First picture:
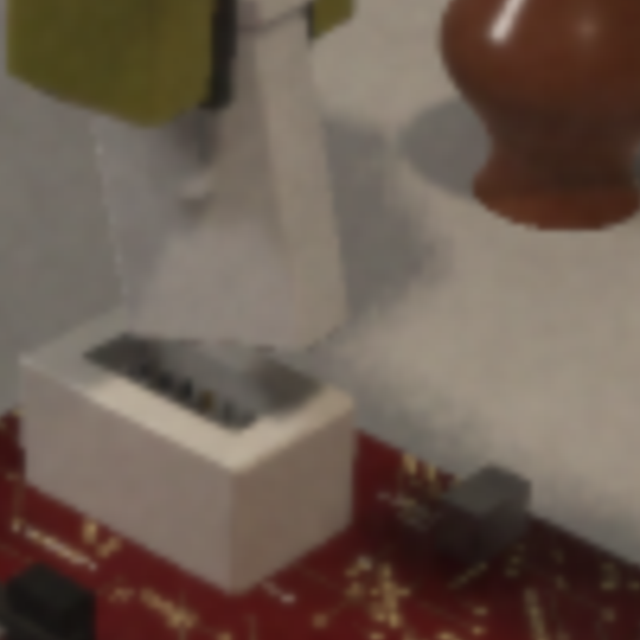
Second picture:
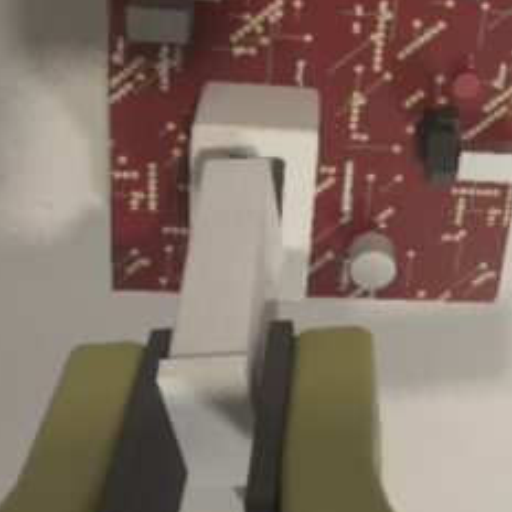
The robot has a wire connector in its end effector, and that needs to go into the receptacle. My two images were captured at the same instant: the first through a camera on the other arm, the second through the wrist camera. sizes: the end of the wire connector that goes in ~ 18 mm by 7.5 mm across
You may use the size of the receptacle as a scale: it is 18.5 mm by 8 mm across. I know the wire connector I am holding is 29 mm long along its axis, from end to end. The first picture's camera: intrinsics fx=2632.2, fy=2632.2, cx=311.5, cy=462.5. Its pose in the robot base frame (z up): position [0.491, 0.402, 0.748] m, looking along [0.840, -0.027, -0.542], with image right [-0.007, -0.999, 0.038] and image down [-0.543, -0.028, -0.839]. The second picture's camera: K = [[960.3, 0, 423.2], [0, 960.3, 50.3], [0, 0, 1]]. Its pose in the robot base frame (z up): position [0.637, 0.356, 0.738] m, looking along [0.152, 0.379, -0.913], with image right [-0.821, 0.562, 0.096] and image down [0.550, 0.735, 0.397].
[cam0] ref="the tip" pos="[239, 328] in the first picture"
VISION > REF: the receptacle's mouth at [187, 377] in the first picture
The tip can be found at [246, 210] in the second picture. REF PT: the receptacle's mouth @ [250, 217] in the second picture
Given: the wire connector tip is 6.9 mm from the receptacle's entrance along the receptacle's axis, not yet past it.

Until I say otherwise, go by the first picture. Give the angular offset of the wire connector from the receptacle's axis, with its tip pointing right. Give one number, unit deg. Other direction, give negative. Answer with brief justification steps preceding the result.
Tip at [239, 328]
10 mm back along its center line: [220, 215]
If it were straight, that would be at [242, 223]
The difference has a component of 21.4 px left
At about 12.18 px/mm, that's 21.4 / 12.18 = 1.8 mm
Its tail end leans asin(1.8 / 10) = 10° that way, so its tip points right
So: 10

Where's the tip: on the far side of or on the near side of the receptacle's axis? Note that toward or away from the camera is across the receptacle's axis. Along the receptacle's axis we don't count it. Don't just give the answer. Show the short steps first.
The first picture: tip at [239, 328], receptacle at [187, 377]
The second picture: tip at [246, 210], receptacle at [250, 217]
Let g be the gap along the axis, d the offset away from the first picture's camera, and s the offset to the right in the first picture
s ≈ 4.3 mm
In the first picture it looks 4.1 mm out along the axis: 0.86 g + 0.52 d - 0.01 s = 4.1
In the second picture it looks -0.6 mm across the axis (right is positive): -0.71 d - 0.71 s = -0.6
Solving: g = 6.9 mm, d = -3.5 mm
So: near side

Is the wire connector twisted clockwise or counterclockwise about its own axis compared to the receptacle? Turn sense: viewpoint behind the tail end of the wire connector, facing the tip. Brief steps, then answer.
Across its tip, its midline runs from [152, 321] to [329, 336]
Matched to the receptacle, that would run from [163, 316] to [319, 342]
So it's rolled about 9° counterclockwise
So: counterclockwise

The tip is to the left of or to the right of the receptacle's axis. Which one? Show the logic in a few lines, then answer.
Tip at [239, 328], receptacle at [187, 377]
Gap along the axis ≈ 6.9 mm
Pushed straight in, it lands at [237, 399]
Its miss has a component of 50.1 px right
Scale that way ≈ 11.65 px/mm
Offset = 50.1 / 11.65 = 4.3 mm
So: right

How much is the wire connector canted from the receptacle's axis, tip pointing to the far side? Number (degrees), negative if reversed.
-10

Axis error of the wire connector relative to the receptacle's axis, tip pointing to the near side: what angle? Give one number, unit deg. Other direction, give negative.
10
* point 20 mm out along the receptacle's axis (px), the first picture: [190, 168]
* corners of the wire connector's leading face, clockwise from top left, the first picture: [127, 337], [177, 306], [353, 319], [305, 353]
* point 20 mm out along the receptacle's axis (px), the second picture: [238, 318]
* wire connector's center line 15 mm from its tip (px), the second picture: [233, 313]
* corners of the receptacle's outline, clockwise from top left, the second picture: [222, 154], [285, 157], [277, 277], [217, 275]
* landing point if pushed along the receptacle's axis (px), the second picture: [250, 181]
